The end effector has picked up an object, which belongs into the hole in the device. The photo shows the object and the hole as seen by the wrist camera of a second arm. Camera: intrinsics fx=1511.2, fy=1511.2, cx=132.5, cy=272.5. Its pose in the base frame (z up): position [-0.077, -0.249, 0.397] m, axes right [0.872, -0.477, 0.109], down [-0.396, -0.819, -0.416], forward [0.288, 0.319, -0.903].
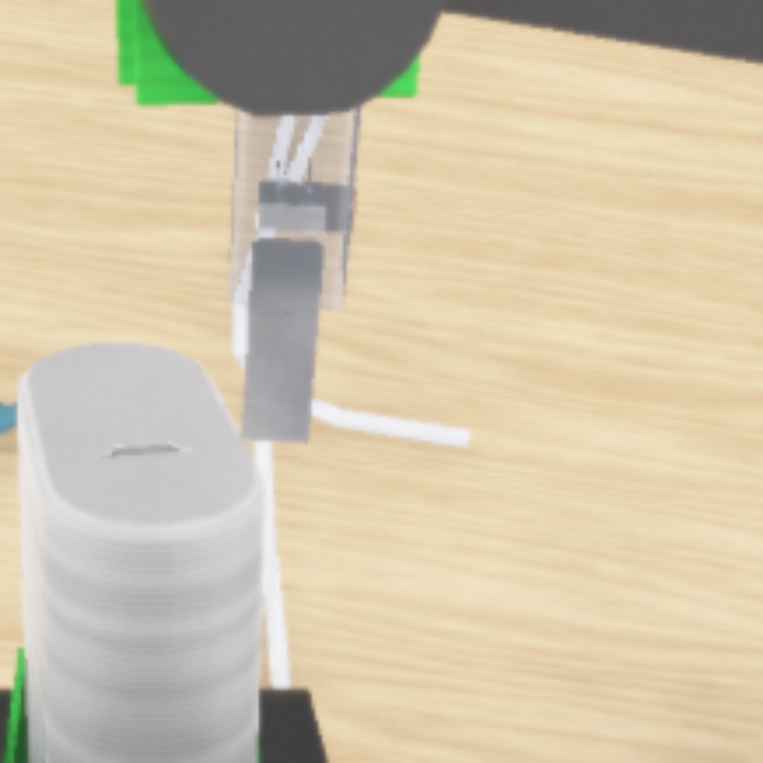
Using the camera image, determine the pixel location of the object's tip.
(274, 438)
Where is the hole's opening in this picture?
(144, 448)
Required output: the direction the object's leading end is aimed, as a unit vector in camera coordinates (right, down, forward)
[-0.02, 0.90, 0.44]
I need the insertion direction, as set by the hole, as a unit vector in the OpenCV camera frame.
[0.00, 0.94, 0.34]
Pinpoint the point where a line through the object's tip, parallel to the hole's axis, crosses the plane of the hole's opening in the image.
(274, 446)
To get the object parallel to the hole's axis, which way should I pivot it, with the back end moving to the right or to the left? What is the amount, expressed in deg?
1° left
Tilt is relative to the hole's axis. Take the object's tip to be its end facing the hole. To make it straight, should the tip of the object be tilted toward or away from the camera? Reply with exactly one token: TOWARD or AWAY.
TOWARD
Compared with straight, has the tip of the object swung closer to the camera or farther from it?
farther
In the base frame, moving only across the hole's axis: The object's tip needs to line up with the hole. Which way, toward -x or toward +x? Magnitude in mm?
8.1 mm -x
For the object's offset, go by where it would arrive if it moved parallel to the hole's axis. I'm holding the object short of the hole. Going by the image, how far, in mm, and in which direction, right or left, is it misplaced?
9.1 mm, right
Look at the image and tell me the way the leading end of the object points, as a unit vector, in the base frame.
[-0.24, -0.58, -0.78]
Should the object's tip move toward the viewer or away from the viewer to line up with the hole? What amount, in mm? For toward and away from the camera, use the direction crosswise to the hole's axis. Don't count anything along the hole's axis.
0.8 mm toward
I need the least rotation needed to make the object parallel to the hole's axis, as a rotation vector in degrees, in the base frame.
[-6, 3, 0]
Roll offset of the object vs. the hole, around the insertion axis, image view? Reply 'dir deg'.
cw 15
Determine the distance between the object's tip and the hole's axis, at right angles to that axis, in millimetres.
9.2
